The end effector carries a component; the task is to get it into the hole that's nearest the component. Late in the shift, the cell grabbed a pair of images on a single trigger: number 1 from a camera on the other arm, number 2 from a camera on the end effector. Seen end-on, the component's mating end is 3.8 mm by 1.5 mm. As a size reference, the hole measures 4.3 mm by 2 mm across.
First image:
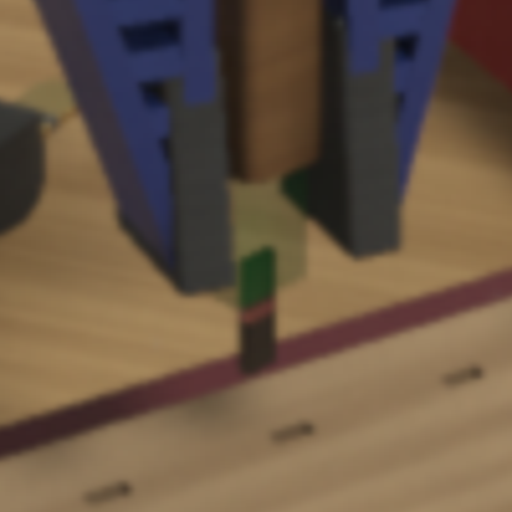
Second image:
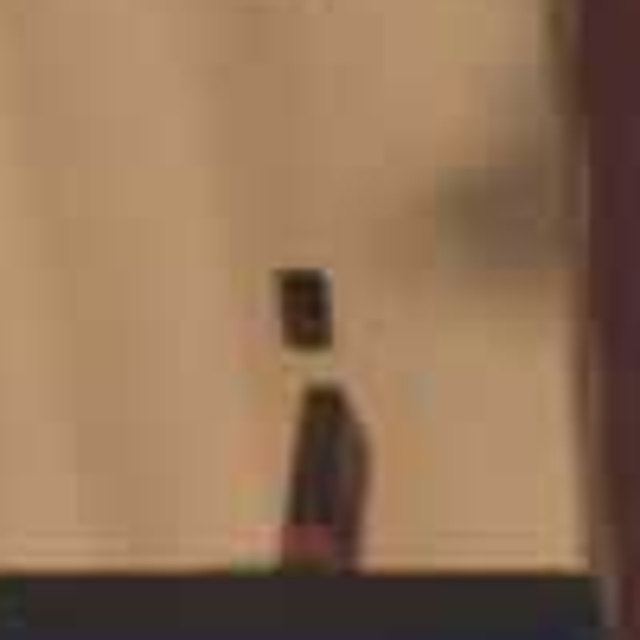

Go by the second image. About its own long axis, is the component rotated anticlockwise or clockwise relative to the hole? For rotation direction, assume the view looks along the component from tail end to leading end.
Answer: anticlockwise
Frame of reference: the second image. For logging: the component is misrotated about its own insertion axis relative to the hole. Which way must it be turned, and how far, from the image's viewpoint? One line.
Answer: clockwise 14 degrees
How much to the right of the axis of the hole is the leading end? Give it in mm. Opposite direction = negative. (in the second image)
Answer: 1.7
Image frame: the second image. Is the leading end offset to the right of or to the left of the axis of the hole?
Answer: right
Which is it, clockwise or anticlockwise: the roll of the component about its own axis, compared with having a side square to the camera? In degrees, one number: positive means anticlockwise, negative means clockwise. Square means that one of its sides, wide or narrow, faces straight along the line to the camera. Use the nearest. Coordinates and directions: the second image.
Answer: 24
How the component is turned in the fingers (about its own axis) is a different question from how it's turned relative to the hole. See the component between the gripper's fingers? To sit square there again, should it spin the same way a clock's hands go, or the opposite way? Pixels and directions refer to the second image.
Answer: It should spin the same way as a clock's hands, by 21°.
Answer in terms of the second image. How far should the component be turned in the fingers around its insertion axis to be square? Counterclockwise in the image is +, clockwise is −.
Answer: -21°
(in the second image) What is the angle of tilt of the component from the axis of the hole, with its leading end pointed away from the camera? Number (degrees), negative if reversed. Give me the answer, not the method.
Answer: 0
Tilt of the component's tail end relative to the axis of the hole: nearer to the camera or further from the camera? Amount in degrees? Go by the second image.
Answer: 0 deg
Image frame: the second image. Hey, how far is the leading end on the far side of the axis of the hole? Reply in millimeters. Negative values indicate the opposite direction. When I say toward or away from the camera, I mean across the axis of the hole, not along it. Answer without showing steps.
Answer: -2.7
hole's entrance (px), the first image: [291, 432]
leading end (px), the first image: [257, 366]
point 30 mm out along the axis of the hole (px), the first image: [292, 155]
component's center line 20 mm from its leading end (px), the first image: [256, 180]
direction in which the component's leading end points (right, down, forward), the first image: [-0.07, 0.89, 0.45]
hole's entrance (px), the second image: [304, 310]
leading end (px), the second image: [338, 420]
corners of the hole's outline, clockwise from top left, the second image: [271, 266], [326, 269], [336, 352], [282, 350]
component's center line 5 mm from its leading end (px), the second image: [322, 541]
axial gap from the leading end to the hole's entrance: 7.0 mm
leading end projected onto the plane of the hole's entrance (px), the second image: [358, 266]
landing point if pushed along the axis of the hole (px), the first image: [257, 428]
